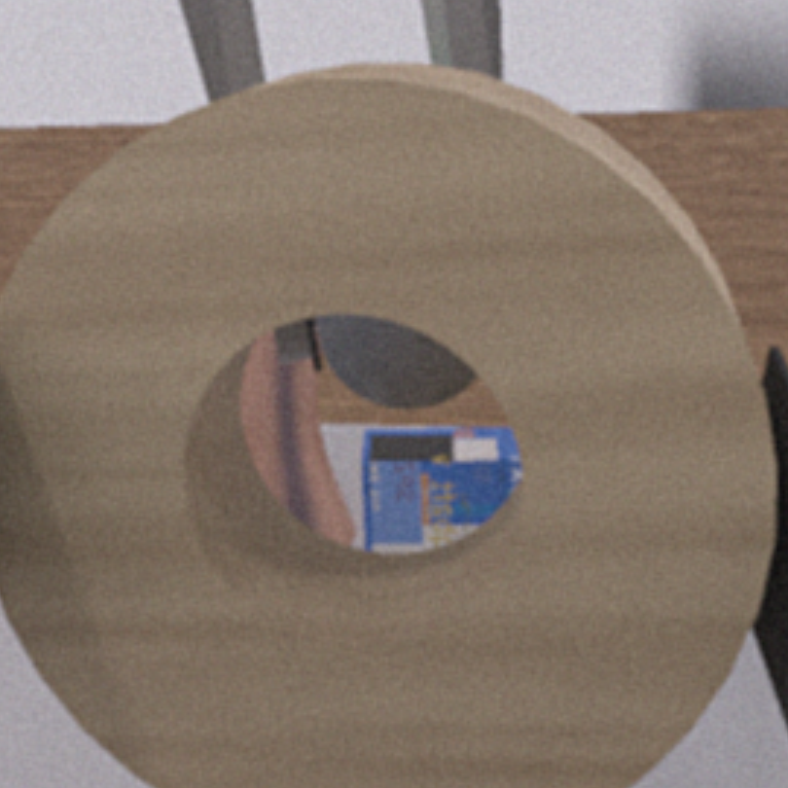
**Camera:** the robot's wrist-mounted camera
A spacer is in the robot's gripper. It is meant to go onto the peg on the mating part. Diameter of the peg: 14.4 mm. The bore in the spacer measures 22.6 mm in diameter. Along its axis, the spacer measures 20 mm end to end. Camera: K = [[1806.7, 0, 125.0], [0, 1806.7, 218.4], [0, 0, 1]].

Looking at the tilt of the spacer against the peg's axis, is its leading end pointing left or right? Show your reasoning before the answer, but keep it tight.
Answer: Leading end at (385, 410)
10 mm back along its center line: (368, 444)
If it were straight, that would be at (397, 444)
The difference has a component of 28.8 px left
At about 14.15 px/mm, that's 28.8 / 14.15 = 2.0 mm
Its rear end leans asin(2.0 / 10) = 12° that way, so its leading end points right
Answer: right

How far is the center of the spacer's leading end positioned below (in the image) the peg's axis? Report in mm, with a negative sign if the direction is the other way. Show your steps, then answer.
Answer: Leading end at (385, 410), peg at (408, 321)
Gap along the axis ≈ 5.5 mm
Pushed straight on, it lands at (379, 394)
Its miss has a component of 73.2 px toward the bottom of the picture
Scale that way ≈ 12.37 px/mm
Offset = 73.2 / 12.37 = 5.9 mm
Answer: +5.9
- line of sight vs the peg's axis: 12°
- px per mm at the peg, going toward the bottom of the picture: 12.4
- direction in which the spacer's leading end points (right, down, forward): [0.26, -0.14, 0.96]
